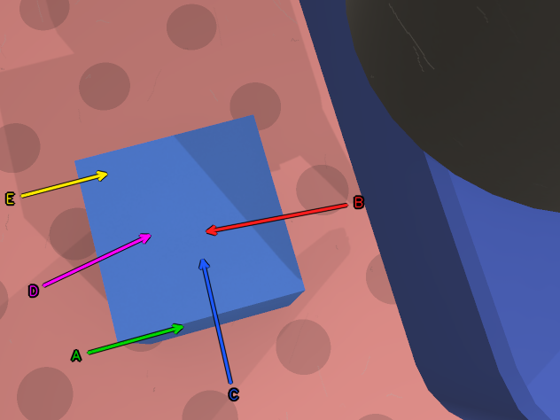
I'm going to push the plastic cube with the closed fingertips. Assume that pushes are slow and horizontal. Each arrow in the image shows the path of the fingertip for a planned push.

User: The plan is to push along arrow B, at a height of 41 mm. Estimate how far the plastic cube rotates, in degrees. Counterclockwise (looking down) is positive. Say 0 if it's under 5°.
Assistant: 0
